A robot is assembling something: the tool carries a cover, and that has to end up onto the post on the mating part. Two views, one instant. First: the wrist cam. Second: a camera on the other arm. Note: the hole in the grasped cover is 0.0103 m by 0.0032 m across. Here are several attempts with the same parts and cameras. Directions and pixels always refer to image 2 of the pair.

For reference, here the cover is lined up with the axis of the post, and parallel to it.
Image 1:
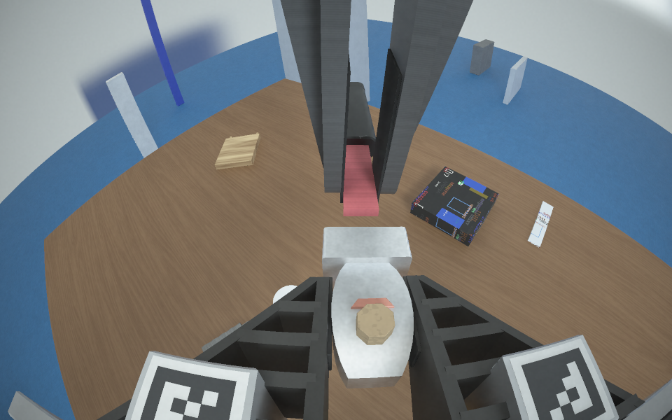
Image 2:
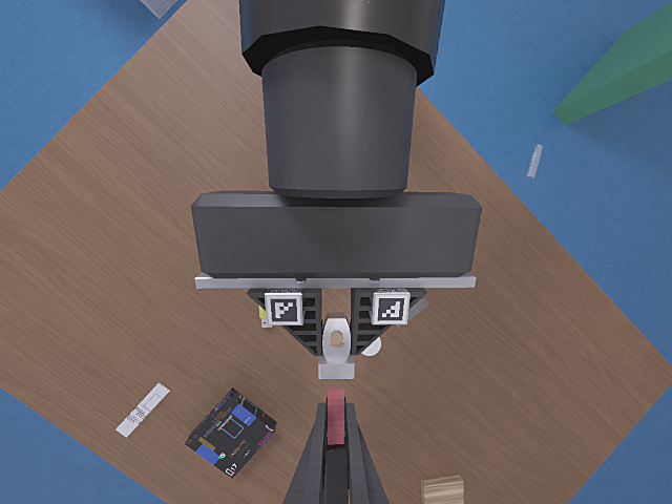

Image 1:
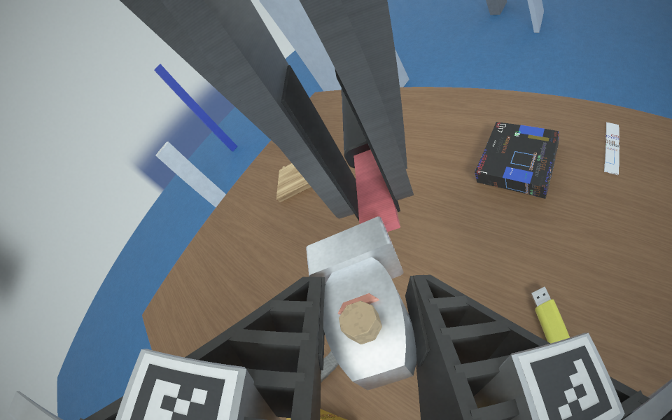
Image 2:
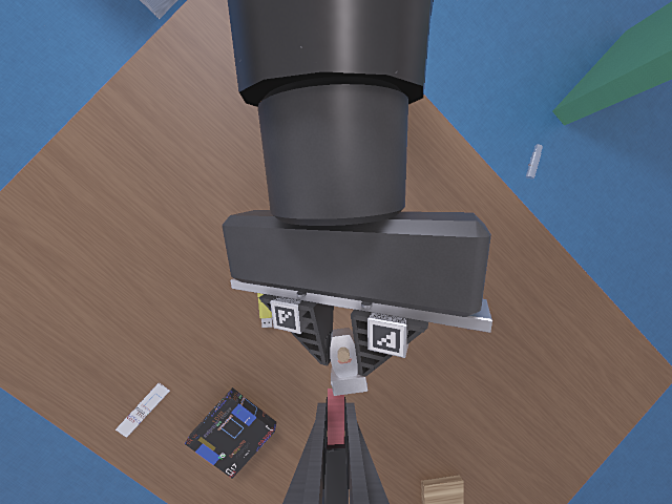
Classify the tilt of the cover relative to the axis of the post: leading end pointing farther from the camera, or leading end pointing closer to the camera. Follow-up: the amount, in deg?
Farther, 1°
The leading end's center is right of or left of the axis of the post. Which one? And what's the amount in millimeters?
Right, 8.1 mm
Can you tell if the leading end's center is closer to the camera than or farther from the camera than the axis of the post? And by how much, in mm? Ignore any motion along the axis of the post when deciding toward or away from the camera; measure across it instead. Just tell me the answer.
Farther, 1.1 mm
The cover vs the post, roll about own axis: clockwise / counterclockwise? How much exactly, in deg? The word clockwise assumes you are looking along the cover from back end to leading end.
Clockwise, 2°
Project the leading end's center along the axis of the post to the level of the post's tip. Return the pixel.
(350,388)

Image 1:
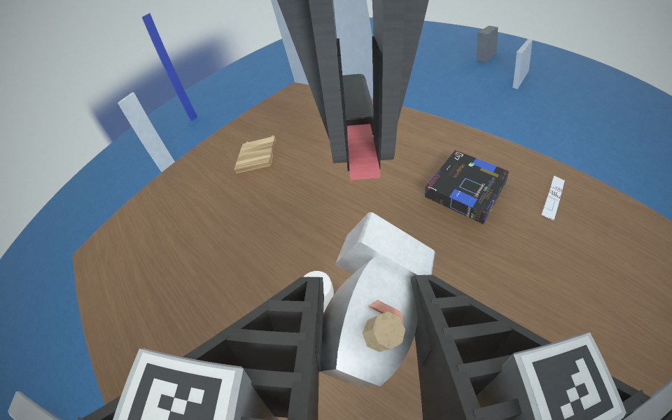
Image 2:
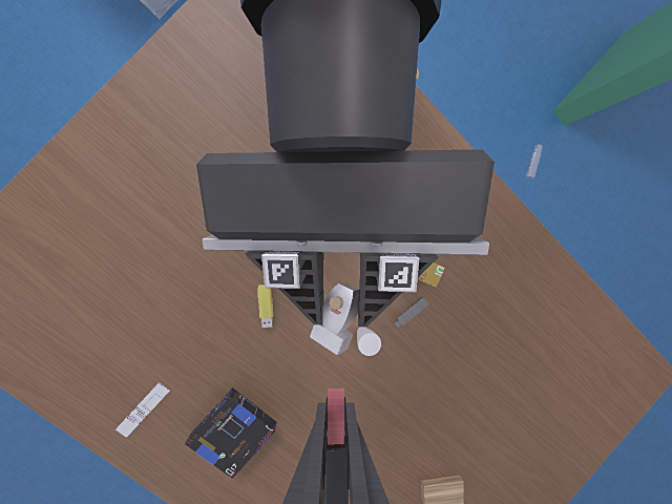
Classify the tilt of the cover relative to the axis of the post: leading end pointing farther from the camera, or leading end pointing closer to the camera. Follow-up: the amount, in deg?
Closer, 2°
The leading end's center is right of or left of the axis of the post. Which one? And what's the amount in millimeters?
Left, 4.4 mm
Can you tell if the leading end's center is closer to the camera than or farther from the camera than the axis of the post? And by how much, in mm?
Closer, 0.1 mm
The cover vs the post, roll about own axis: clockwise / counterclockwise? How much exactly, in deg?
Clockwise, 33°
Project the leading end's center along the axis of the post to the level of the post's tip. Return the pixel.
(328,390)

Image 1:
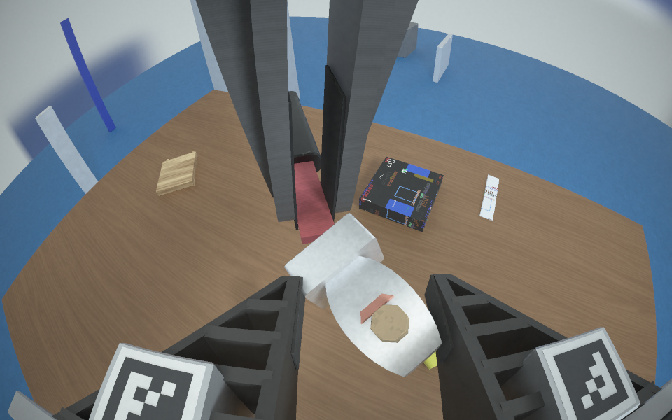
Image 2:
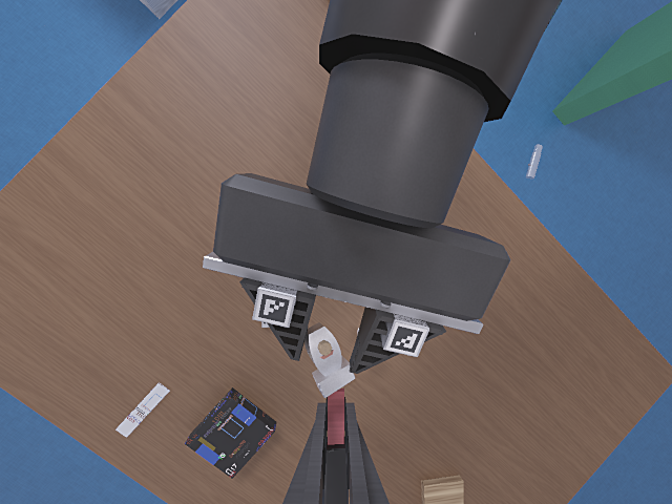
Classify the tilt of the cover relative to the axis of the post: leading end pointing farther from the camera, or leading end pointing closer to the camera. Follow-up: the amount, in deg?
Closer, 1°
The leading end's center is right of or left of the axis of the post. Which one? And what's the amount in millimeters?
Right, 0.2 mm
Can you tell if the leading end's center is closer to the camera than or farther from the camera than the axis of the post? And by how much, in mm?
Closer, 4.2 mm
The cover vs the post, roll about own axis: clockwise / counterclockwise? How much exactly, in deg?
Counterclockwise, 22°
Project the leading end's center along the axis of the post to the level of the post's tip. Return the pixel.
(336,395)

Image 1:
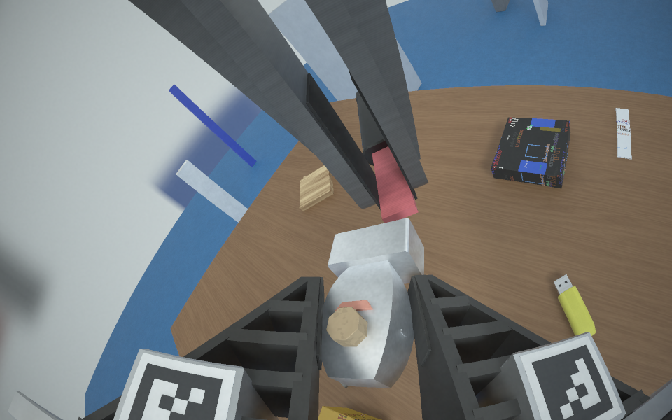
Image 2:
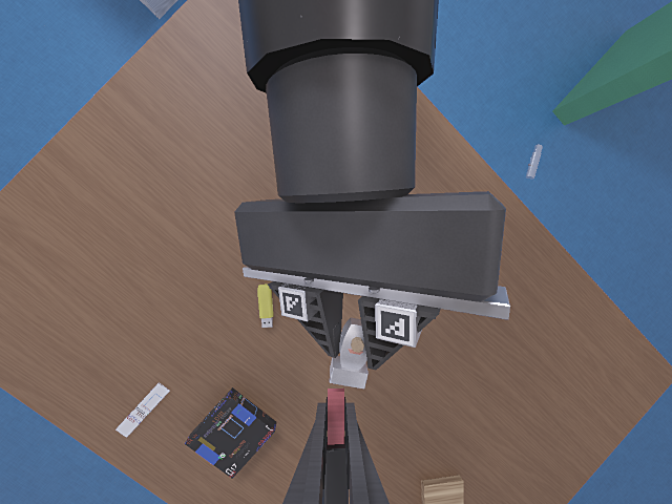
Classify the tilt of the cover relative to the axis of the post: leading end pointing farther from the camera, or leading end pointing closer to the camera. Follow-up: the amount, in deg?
Closer, 1°
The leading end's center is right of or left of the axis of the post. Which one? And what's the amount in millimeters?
Right, 5.8 mm
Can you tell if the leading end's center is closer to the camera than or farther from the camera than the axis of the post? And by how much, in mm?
Closer, 2.5 mm
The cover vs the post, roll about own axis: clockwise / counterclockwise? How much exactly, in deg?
Clockwise, 1°
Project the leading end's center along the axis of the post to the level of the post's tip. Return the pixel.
(346,393)

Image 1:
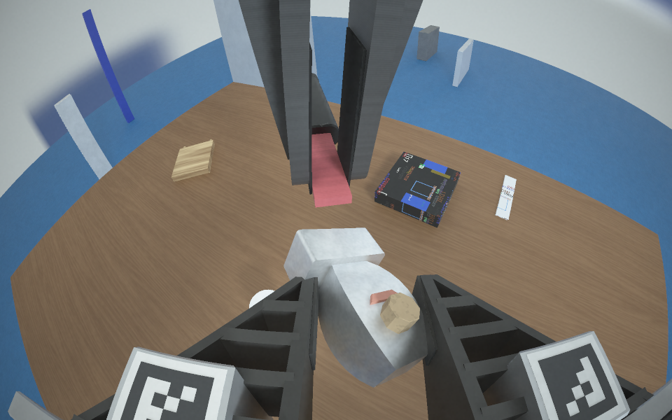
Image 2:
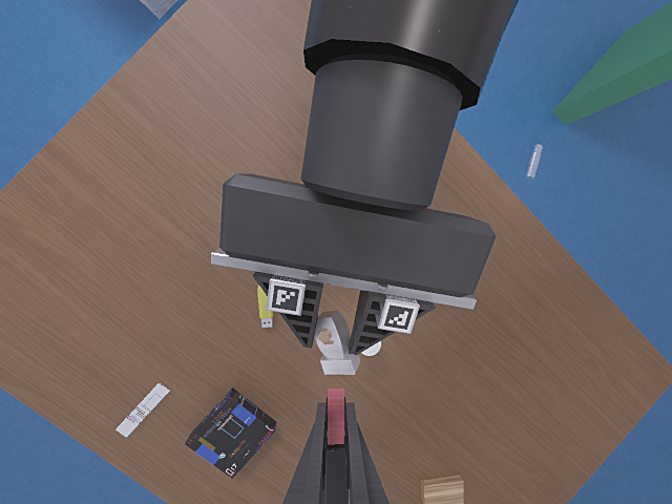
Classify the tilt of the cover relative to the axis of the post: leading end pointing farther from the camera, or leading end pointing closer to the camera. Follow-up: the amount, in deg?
0°
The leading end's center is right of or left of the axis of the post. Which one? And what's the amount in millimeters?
Right, 3.7 mm
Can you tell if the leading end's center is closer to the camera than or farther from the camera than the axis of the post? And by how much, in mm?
Farther, 4.9 mm
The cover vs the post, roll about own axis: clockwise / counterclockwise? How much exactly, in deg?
Clockwise, 24°
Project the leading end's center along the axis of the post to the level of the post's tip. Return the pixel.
(342,384)
